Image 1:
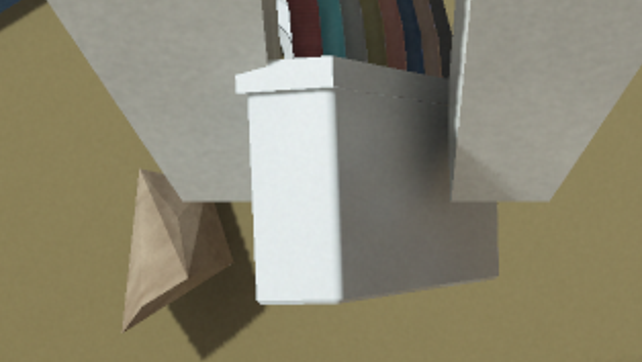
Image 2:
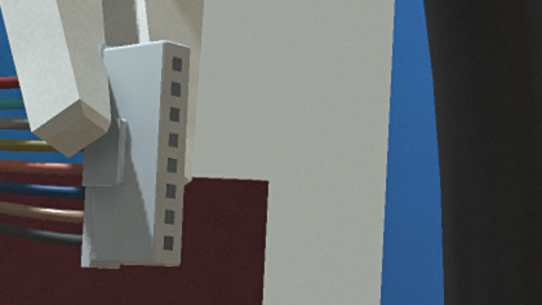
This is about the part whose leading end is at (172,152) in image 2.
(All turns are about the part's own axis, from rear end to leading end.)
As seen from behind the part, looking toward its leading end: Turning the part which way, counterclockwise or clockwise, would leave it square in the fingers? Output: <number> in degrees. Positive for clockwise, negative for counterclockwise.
-22
